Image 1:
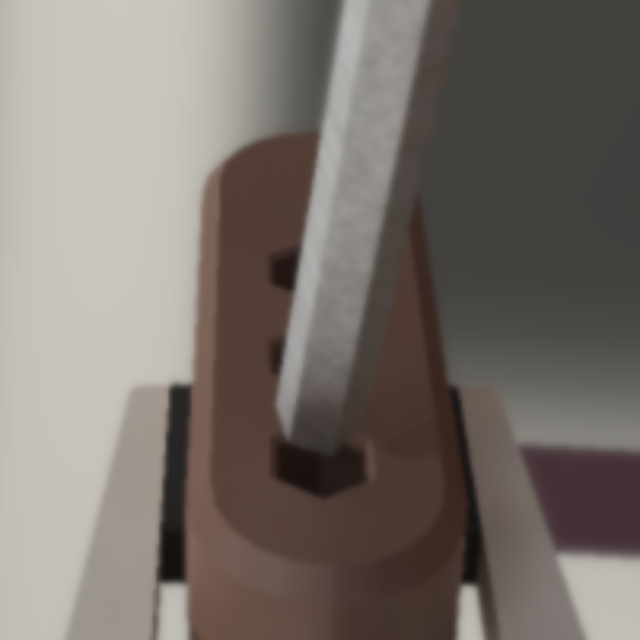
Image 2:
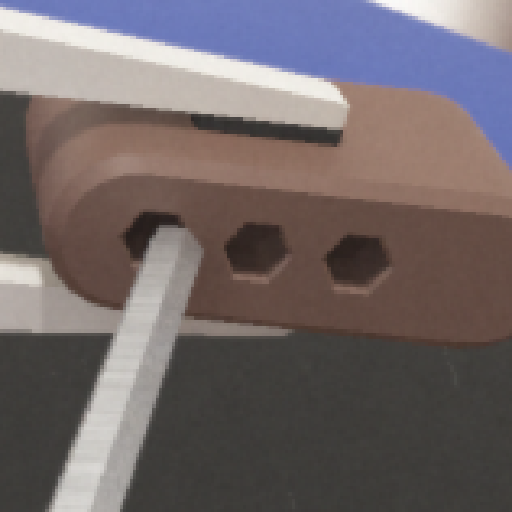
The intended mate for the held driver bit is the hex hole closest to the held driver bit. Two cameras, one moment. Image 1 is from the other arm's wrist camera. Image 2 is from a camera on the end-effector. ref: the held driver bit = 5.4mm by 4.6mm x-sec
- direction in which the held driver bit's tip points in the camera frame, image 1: [-0.09, 0.75, 0.66]

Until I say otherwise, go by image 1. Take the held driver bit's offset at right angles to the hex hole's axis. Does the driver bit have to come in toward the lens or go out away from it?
in

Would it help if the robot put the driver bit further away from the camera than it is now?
No
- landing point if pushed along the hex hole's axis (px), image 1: (317, 438)

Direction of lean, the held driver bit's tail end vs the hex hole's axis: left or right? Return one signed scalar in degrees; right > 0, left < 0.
+6

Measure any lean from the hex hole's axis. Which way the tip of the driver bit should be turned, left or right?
It should be turned to the right.
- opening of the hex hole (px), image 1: (322, 457)
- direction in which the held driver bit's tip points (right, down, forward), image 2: [0.32, -0.41, 0.86]

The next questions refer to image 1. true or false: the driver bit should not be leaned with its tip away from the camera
true

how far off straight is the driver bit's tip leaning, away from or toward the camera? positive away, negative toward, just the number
+18°
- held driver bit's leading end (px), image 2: (175, 247)
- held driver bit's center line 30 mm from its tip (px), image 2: (111, 431)
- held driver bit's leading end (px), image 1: (318, 420)
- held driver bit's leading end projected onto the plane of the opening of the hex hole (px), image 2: (173, 240)
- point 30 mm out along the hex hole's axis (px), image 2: (209, 418)

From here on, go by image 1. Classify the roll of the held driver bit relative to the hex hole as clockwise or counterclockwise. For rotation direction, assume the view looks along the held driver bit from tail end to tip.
counterclockwise

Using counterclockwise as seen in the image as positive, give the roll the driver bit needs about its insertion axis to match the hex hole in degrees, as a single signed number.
-16
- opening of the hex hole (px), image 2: (155, 240)
